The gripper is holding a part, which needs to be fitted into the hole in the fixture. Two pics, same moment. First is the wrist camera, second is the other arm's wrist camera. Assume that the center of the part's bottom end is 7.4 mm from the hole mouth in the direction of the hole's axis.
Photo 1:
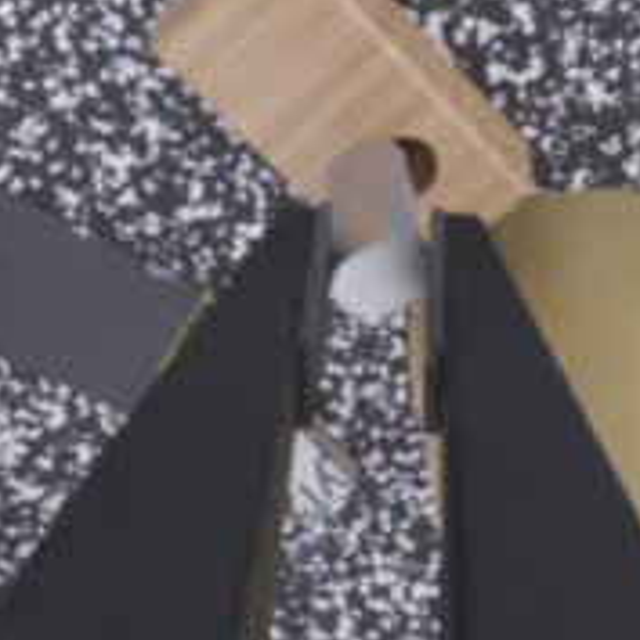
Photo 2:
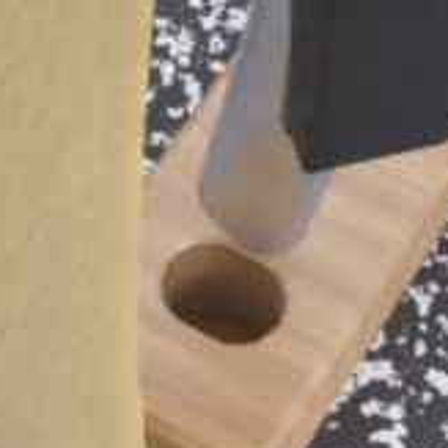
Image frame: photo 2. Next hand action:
Swing the part's tail end 8 deg to the left and 3 deg away from the viewer, pivoting on its tip. Twist it 13 deg anticlockwise, as seen from its tail end. Shift the part 2 mm to the left and 6 mm toward the viewer. Then slide it straight in.
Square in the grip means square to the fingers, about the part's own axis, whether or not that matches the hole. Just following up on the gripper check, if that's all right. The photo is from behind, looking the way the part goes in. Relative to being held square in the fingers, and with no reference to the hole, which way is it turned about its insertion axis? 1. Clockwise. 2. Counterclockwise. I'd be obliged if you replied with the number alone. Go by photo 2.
2
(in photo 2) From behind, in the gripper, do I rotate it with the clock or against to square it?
with
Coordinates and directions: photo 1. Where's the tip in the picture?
[364, 171]
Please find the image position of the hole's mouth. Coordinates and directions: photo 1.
[397, 174]
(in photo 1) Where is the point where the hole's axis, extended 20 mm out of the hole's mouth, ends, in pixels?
[393, 242]
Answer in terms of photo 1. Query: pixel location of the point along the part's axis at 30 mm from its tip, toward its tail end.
[379, 261]
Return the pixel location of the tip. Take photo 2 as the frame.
[254, 201]
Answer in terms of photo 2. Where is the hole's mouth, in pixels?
[223, 290]
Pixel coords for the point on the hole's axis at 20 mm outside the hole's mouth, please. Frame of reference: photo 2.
[233, 176]
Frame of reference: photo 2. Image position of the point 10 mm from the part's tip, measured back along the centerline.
[275, 148]
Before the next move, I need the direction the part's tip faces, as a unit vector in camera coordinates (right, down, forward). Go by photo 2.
[-0.13, 0.28, 0.95]
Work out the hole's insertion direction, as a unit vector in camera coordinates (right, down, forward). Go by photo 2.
[0.00, 0.35, 0.94]
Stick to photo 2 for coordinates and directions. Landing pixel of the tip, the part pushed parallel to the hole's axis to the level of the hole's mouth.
[249, 242]
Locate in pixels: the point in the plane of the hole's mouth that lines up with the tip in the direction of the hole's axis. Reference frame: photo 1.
[367, 148]
